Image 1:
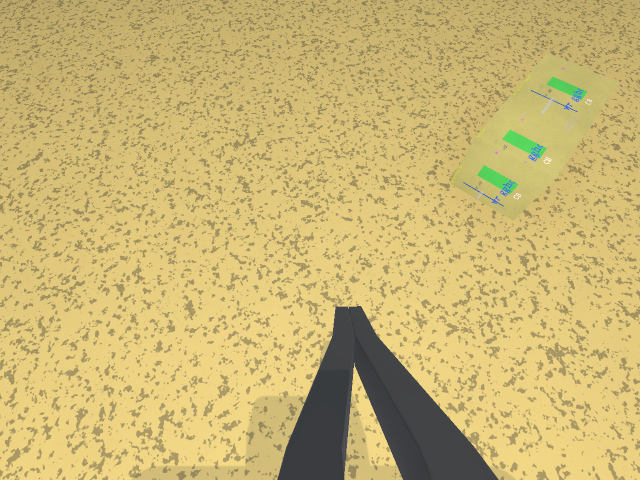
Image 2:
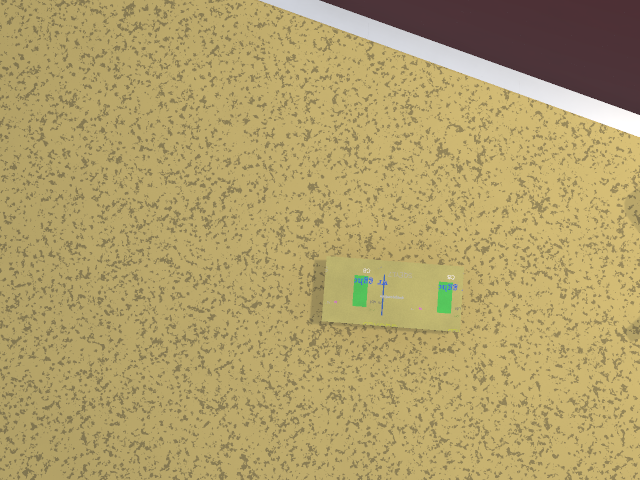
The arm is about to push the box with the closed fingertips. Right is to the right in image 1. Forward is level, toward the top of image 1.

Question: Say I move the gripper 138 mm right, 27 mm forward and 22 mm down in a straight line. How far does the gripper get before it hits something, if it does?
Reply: All the way
